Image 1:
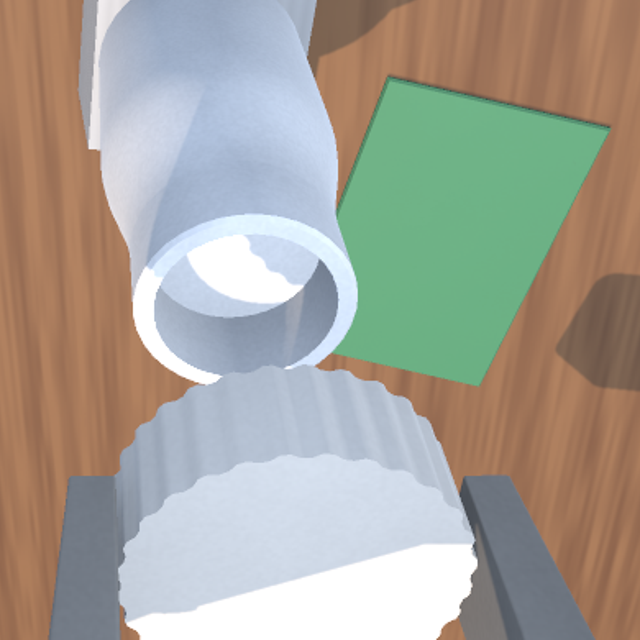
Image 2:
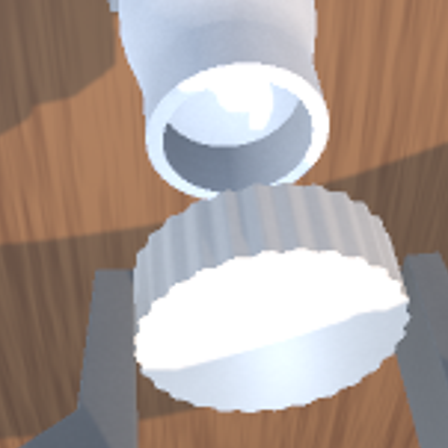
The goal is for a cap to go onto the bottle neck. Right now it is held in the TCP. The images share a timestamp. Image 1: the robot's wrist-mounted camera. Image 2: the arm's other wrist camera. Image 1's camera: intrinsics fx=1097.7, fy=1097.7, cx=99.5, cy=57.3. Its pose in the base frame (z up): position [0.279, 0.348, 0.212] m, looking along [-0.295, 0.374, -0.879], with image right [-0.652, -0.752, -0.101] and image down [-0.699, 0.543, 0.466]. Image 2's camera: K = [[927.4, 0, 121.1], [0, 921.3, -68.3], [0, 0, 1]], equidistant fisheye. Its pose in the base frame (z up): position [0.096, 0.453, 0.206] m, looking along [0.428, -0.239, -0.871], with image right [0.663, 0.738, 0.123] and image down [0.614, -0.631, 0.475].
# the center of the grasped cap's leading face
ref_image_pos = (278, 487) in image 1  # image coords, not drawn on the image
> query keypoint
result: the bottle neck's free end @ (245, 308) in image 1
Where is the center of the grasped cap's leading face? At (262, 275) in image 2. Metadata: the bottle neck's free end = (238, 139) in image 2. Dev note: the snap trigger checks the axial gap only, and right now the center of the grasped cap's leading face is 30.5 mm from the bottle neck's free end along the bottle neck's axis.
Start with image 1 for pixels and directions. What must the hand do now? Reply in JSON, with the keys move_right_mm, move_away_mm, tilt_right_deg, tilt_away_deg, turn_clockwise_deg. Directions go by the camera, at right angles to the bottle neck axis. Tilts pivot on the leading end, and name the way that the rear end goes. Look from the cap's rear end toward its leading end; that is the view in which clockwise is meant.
{"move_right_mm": 0.2, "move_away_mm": 0.0, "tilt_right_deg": 0, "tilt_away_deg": 0, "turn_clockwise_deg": 0}
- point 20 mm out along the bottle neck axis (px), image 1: (266, 418)
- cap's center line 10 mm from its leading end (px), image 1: (292, 564)
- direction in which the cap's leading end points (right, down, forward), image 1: [-0.01, -0.47, 0.88]
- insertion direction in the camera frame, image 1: [-0.01, -0.47, 0.88]
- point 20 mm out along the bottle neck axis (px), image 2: (253, 223)
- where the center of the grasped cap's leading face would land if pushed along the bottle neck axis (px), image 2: (239, 139)
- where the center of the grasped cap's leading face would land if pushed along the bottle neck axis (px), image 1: (244, 308)
